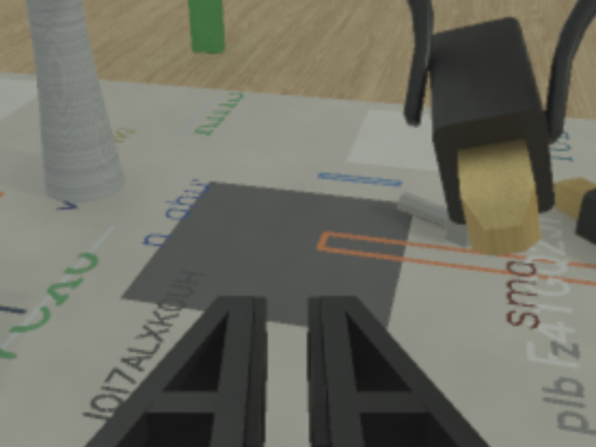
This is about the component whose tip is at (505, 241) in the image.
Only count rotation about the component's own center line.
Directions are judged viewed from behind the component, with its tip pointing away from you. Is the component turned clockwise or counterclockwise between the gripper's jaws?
clockwise
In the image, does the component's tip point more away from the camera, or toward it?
toward
